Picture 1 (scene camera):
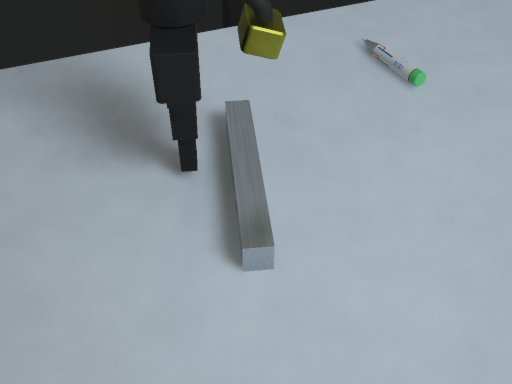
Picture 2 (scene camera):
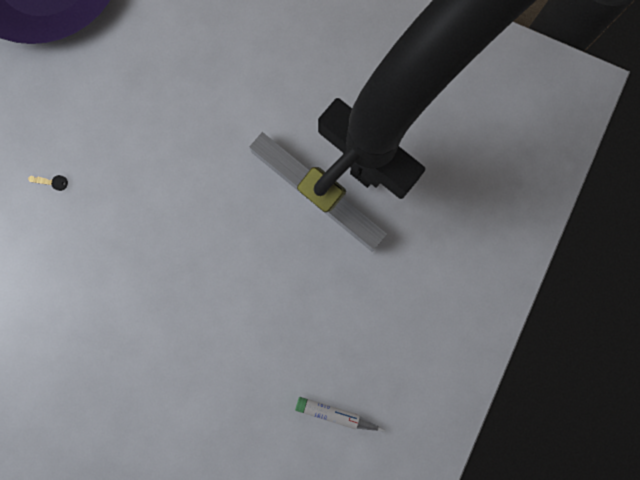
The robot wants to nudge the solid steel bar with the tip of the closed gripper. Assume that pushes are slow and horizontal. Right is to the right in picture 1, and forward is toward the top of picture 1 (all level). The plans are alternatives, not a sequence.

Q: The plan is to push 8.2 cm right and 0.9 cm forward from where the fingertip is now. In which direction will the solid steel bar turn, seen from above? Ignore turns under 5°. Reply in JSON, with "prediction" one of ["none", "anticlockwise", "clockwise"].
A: {"prediction": "clockwise"}

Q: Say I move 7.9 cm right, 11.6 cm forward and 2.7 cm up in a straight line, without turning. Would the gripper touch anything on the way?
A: Yes.

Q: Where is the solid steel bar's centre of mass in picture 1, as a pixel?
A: (246, 175)

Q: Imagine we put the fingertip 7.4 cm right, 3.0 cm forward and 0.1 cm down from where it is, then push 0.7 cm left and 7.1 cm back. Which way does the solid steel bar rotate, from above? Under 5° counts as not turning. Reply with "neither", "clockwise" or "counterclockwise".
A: neither

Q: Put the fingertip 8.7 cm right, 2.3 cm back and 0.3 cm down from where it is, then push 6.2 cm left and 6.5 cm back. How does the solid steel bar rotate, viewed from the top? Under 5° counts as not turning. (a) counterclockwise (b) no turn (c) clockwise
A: c

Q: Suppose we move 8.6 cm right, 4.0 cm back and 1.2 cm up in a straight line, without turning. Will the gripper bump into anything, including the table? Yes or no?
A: Yes
